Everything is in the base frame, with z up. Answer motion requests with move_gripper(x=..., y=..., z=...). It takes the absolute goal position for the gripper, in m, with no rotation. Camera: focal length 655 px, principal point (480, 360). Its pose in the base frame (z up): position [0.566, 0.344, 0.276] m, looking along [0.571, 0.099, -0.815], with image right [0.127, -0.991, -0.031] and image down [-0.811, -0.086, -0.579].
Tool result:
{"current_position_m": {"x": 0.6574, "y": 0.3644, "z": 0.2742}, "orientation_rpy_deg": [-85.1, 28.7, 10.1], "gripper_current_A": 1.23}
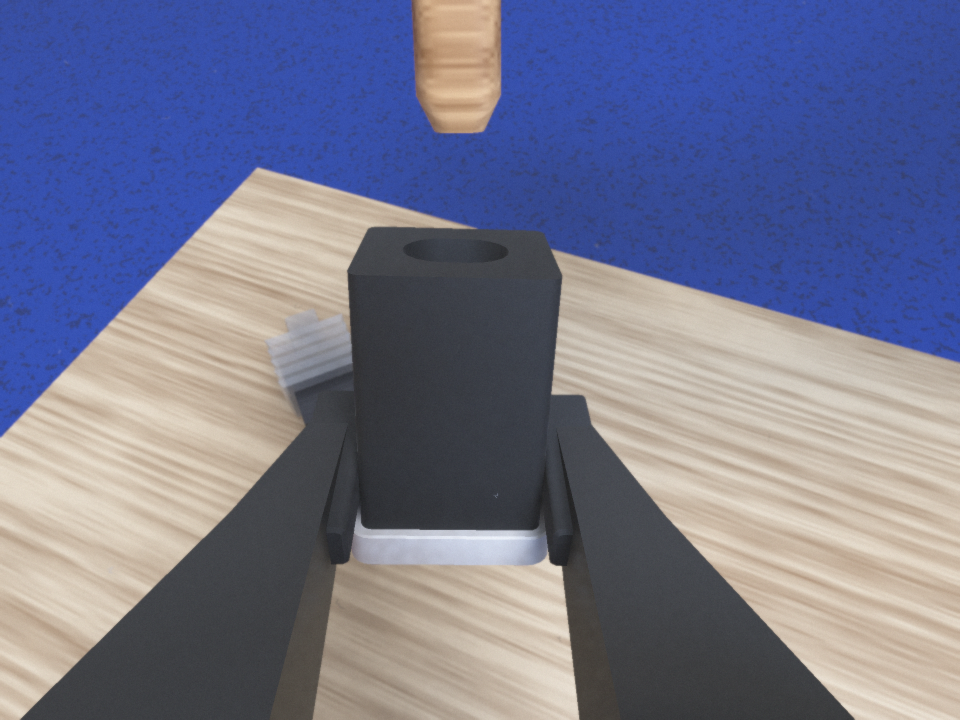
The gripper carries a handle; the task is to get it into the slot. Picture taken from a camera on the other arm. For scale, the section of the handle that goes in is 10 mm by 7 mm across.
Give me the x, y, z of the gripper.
{"x": 0.6574, "y": 0.3644, "z": 0.2742}
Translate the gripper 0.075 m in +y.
move_gripper(x=0.6574, y=0.4394, z=0.2742)
